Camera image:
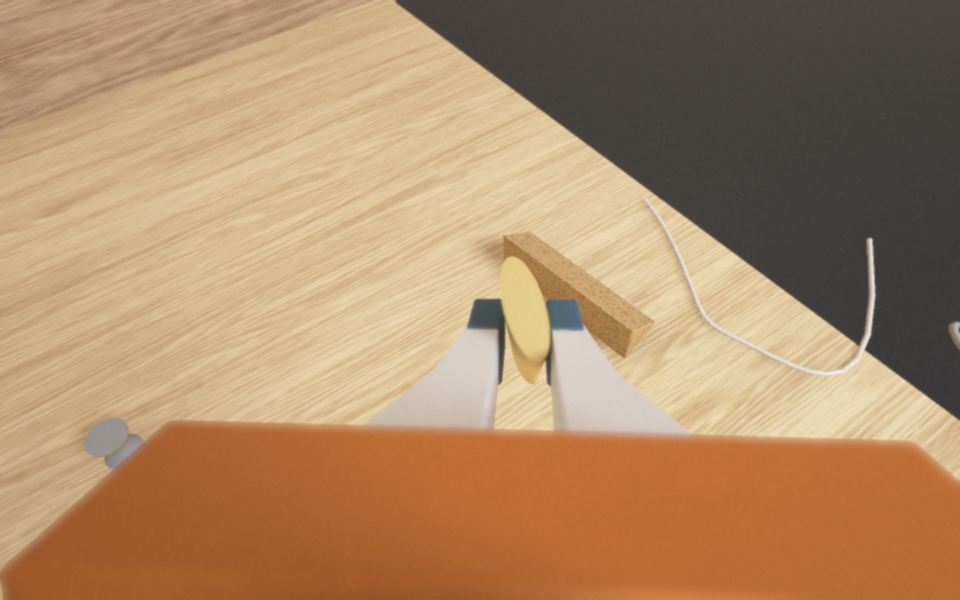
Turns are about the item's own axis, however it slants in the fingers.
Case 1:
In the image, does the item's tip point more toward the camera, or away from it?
away

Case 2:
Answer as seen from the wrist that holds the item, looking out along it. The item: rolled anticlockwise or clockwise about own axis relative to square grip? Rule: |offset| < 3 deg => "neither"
anticlockwise

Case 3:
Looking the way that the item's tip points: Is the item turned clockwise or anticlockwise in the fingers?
anticlockwise

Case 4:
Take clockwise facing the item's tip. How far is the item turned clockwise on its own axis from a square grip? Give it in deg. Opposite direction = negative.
16.4

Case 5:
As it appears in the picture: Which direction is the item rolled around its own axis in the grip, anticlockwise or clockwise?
anticlockwise
